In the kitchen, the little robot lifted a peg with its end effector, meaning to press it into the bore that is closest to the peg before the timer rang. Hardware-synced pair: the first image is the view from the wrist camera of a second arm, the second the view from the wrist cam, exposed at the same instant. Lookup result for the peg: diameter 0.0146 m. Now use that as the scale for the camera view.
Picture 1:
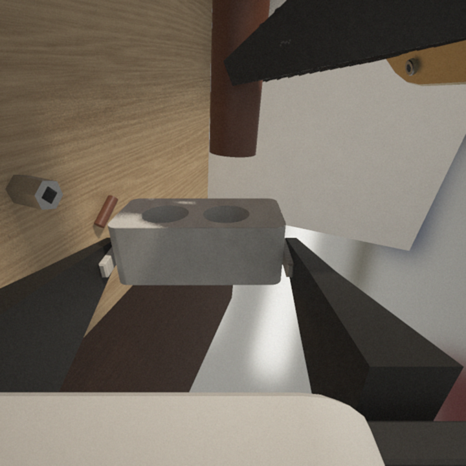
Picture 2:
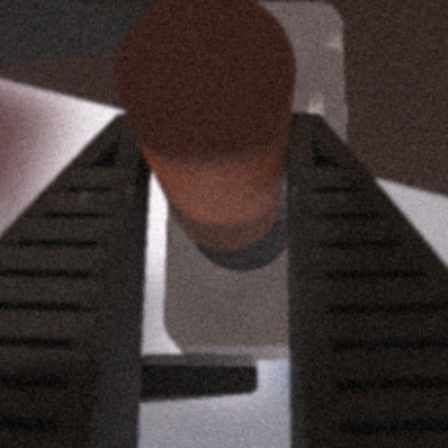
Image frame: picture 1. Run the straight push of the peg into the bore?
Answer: No. Tilt the peg's tail end 4° left, pivoting on its tip. Shift the peg 0.0023 m left and 0.0019 m to the far side. Then push it straight in.
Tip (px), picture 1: [232, 152]
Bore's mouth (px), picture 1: [226, 213]
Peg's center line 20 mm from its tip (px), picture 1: [236, 79]
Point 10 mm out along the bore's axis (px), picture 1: [225, 186]
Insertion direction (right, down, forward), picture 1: [0.00, 0.89, 0.45]
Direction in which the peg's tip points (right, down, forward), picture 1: [-0.06, 0.89, 0.45]
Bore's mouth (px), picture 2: [241, 219]
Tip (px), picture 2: [225, 195]
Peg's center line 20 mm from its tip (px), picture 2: [218, 153]
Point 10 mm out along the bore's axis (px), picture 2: [240, 202]
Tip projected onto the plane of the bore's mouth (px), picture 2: [229, 234]
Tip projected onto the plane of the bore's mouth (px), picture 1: [232, 215]
